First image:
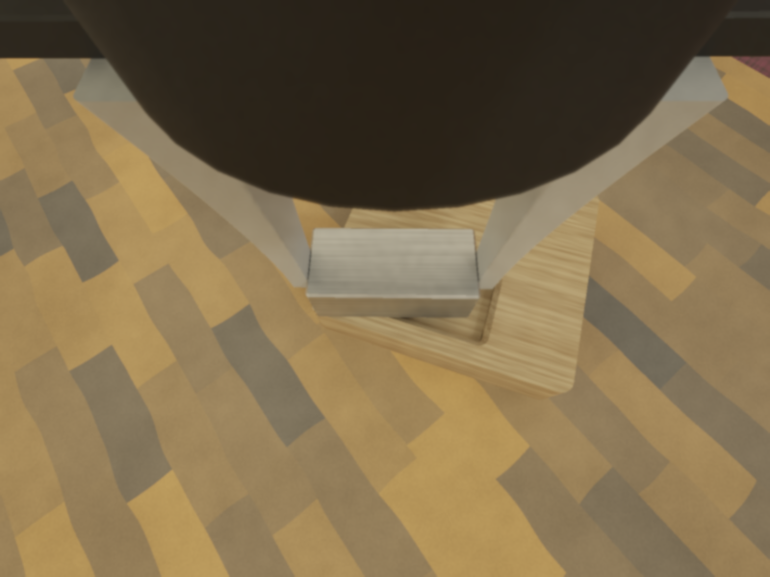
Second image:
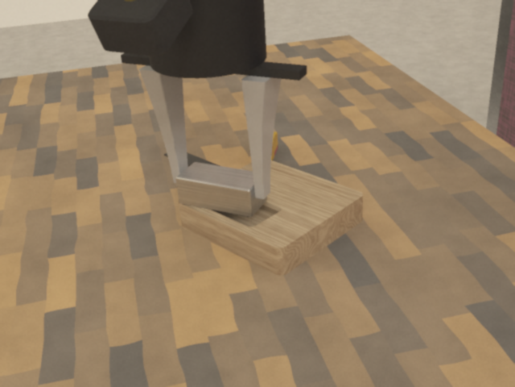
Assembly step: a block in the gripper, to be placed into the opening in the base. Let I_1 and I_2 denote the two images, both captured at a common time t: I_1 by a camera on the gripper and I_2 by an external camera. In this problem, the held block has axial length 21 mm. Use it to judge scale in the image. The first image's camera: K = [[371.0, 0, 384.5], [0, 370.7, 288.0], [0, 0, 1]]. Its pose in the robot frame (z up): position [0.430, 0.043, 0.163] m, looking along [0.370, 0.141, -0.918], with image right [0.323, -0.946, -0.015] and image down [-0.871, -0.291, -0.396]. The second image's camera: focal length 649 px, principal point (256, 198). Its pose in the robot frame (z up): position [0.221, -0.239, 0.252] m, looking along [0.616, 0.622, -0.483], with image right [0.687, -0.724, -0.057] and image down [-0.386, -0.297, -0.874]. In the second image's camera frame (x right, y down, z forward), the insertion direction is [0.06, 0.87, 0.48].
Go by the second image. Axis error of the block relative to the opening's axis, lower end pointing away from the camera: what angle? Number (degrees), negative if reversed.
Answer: 0
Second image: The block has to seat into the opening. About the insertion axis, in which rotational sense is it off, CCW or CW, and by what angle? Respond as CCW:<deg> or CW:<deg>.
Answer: CCW:18
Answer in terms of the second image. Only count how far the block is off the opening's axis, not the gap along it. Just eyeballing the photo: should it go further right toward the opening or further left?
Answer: It should go further right.
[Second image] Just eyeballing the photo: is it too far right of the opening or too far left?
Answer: It's too far left.
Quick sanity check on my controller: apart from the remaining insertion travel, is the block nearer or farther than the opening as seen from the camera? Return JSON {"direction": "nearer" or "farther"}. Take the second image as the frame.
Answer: {"direction": "farther"}
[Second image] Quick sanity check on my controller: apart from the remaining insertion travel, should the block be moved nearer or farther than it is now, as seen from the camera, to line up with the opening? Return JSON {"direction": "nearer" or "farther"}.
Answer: {"direction": "nearer"}
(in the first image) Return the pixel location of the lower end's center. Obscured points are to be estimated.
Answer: (392, 285)
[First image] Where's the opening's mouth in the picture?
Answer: (416, 285)
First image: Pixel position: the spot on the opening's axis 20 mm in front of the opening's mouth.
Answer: (420, 262)
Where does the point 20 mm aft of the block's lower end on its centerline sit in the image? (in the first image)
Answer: (392, 261)
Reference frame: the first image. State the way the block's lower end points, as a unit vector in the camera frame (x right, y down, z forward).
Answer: [0.01, 0.40, 0.92]
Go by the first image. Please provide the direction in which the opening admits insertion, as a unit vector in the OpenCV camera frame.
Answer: [0.01, 0.40, 0.92]
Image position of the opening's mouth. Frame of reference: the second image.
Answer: (235, 204)
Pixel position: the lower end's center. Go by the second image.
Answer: (223, 201)
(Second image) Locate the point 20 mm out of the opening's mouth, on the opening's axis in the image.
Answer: (232, 178)
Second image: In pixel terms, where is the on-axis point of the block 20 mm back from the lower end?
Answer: (220, 176)
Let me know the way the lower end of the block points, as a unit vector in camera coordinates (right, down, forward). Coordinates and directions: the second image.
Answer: [0.06, 0.87, 0.48]
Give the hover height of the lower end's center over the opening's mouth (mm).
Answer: 0 mm
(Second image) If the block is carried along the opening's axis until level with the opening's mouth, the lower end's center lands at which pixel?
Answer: (223, 202)
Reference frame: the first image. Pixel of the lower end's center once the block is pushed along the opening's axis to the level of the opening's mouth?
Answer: (392, 285)
